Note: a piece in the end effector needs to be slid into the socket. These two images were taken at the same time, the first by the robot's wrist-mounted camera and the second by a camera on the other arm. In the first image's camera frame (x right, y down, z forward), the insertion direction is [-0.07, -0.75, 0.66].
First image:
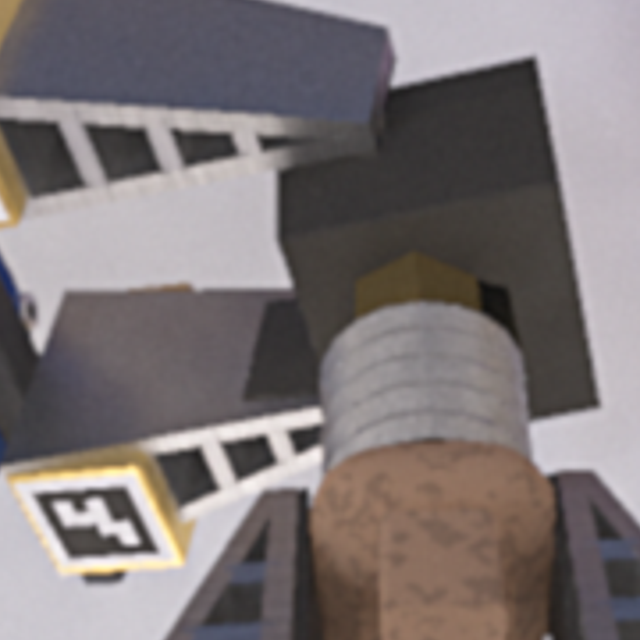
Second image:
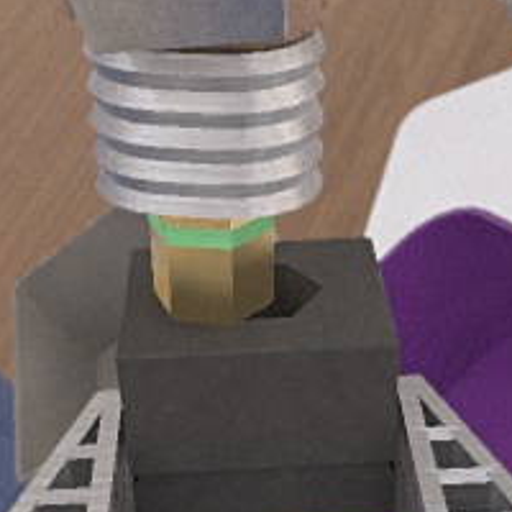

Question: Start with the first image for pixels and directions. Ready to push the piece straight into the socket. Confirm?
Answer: No. Roll the piece 11.6° anticlockwise, as seen from its back end. Shift the piece 3.0 mm to the right and 4.2 mm further from the camera. Then guide it straight in.
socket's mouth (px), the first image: (448, 331)
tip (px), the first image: (416, 303)
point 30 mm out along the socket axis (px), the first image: (471, 548)
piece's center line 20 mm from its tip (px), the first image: (425, 447)
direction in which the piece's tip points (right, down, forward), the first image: [-0.06, -0.77, 0.63]
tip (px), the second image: (214, 299)
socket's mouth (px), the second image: (254, 290)
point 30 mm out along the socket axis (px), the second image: (240, 17)
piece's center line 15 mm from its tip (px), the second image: (208, 171)
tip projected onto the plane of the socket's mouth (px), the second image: (214, 302)
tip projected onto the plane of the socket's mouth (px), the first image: (415, 301)
